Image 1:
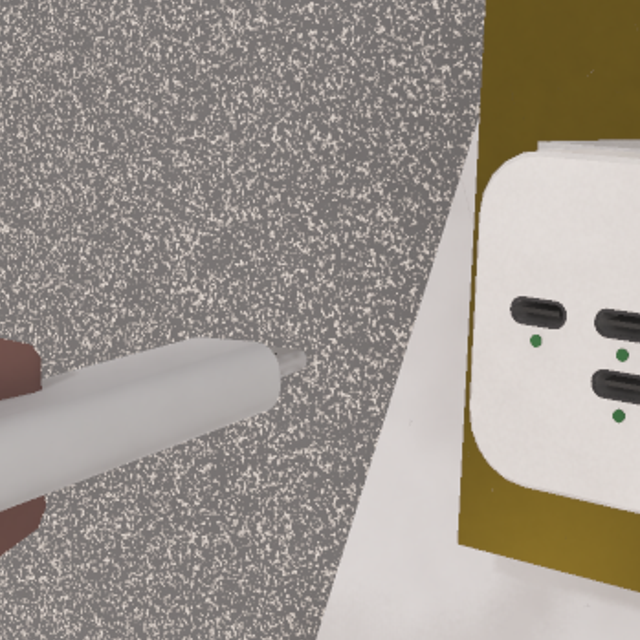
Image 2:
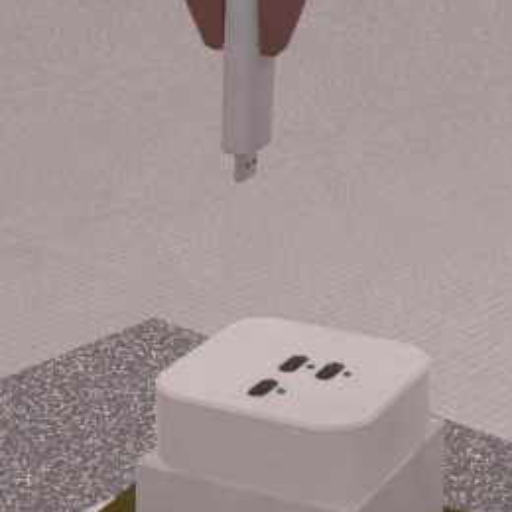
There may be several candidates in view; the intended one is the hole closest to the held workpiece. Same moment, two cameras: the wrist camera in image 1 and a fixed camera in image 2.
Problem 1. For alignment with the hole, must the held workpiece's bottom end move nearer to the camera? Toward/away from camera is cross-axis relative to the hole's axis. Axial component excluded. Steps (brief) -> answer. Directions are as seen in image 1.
Image 1: tip at x=280, y=357, hole at x=538, y=312
Image 2: tip at x=244, y=177, hole at x=263, y=388
Let g be the gap along the axis, d the offset away from image 1's camera, and s the offset downward in image 1
s ≈ -3.6 mm
In image 1 it looks 29.7 mm out along the axis: 0.53 g + 0.85 d + 0.02 s = 29.7
In image 2 it looks 44.7 mm out along the axis: 0.91 g - 0.41 d - 0.05 s = 44.7
Solving: g = 50.5 mm, d = 3.5 mm
So: yes
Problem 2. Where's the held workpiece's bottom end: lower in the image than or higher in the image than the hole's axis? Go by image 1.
higher
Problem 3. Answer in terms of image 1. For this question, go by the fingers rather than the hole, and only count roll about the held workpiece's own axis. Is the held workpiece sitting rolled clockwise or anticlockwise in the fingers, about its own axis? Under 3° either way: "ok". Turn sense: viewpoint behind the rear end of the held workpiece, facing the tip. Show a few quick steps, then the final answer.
Across its tip, its midline runs from x=280, y=346 to x=281, y=367
Square in the fingers, that would run from x=280, y=346 to x=281, y=367
So it's rolled about 0°
So: ok
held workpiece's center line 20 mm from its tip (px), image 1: x=130, y=405
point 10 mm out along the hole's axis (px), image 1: x=503, y=323
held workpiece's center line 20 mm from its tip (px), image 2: x=248, y=86
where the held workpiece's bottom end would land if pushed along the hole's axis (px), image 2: x=245, y=393
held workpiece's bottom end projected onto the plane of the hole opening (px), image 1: x=515, y=295
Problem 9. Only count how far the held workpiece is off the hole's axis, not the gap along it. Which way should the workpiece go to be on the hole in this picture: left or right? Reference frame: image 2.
right
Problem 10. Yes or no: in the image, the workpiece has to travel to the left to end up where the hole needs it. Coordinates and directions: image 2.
No
